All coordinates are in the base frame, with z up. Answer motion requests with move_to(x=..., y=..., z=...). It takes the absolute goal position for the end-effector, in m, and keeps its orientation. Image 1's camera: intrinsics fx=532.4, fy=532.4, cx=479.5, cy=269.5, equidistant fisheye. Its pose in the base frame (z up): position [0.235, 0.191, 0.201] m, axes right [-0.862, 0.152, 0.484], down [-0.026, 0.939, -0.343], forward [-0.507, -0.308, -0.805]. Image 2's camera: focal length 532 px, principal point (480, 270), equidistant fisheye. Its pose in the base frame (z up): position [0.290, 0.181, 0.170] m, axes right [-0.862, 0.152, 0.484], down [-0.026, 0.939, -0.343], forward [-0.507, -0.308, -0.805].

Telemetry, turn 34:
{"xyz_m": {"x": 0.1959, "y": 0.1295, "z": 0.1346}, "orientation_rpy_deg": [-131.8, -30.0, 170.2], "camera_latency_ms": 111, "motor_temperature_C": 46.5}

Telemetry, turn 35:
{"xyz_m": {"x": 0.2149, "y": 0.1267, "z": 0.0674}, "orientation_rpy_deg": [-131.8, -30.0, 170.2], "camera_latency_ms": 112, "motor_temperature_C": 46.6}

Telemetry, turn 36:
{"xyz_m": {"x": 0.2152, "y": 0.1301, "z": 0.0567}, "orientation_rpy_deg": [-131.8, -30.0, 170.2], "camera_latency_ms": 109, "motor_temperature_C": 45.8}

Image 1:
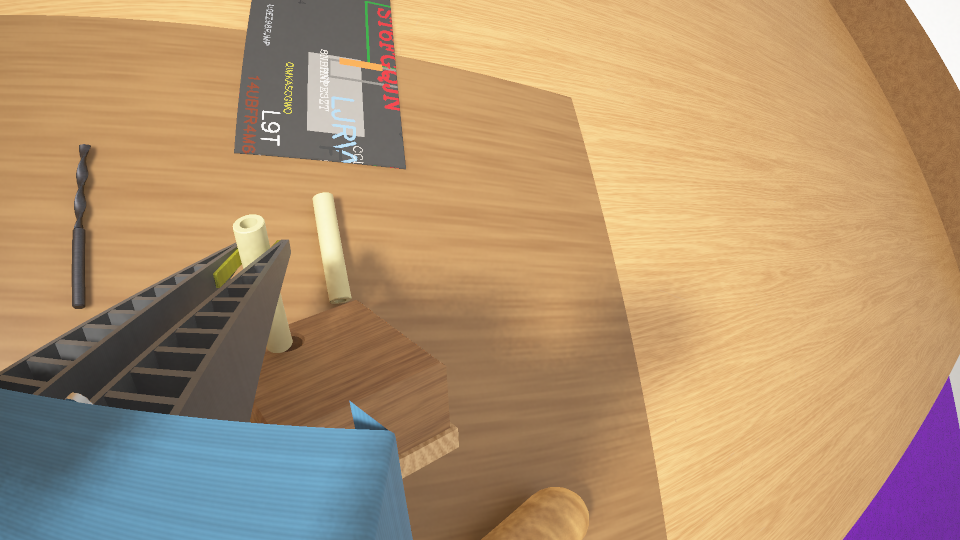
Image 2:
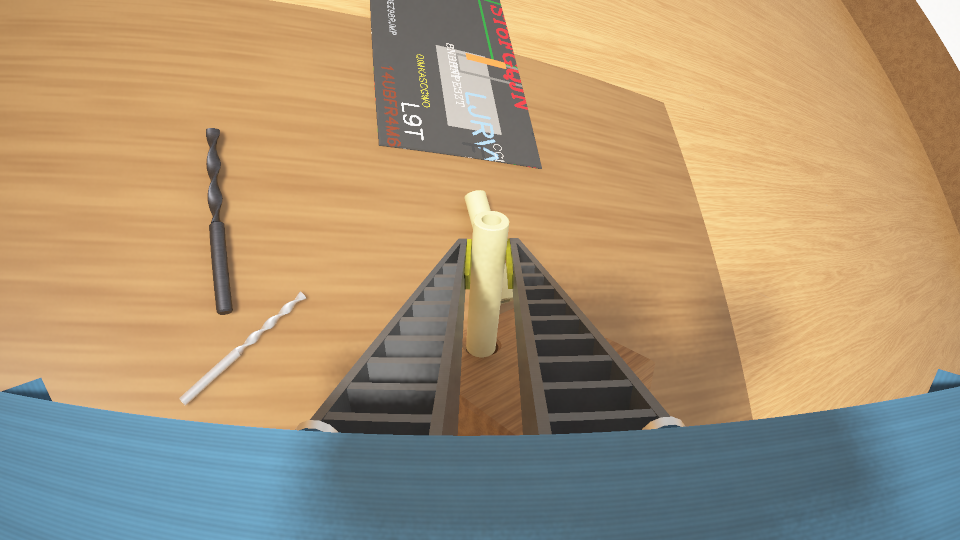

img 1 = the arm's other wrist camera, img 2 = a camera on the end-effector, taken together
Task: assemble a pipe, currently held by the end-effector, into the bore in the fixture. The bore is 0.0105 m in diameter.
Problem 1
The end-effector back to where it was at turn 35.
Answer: move_to(x=0.2149, y=0.1267, z=0.0674)
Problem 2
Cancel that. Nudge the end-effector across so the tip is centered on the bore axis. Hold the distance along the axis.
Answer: move_to(x=0.2125, y=0.1264, z=0.0536)
